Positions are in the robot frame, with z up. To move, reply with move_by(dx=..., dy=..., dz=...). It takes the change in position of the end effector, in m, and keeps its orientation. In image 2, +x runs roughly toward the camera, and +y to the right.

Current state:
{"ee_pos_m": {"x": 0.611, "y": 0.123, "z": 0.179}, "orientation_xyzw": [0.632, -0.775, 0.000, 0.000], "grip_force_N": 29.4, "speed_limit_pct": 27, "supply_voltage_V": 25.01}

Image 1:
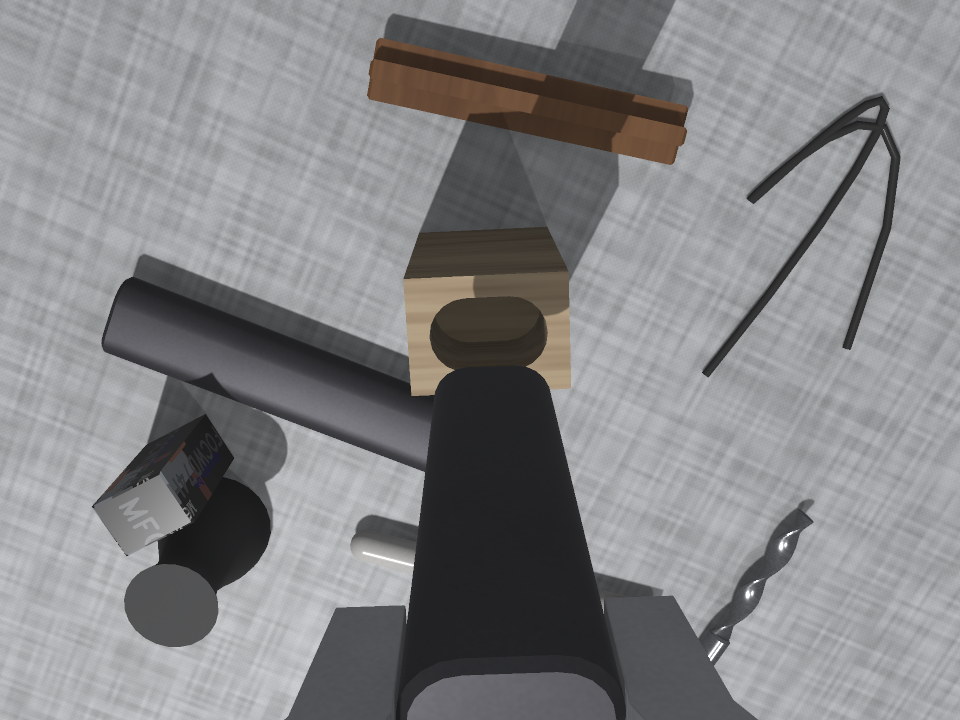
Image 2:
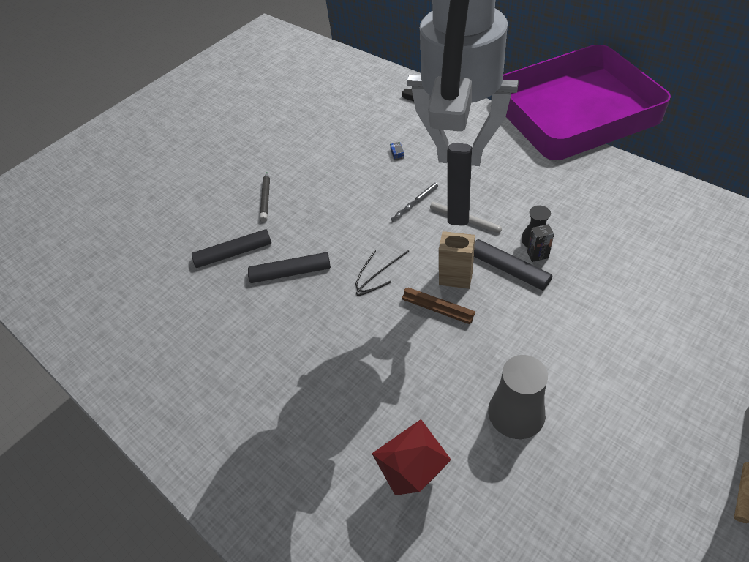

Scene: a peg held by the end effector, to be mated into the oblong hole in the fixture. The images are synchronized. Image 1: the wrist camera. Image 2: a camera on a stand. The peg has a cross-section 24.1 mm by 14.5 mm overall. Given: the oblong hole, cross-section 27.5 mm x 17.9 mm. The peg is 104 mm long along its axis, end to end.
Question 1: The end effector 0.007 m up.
move_by(dx=0.000, dy=0.000, dz=0.007)
